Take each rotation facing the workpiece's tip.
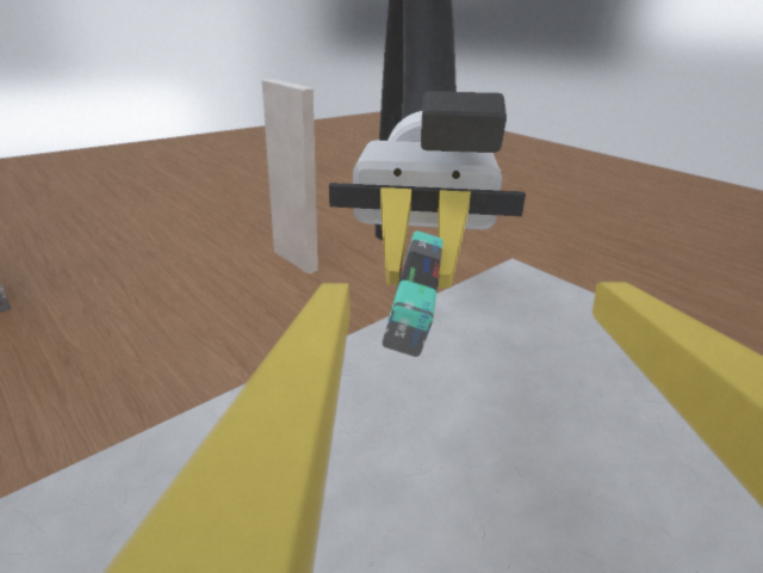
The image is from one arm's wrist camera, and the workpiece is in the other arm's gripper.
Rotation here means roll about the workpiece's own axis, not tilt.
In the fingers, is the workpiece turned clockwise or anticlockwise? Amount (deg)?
clockwise, 13.7 deg
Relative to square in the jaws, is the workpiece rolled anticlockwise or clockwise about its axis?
clockwise
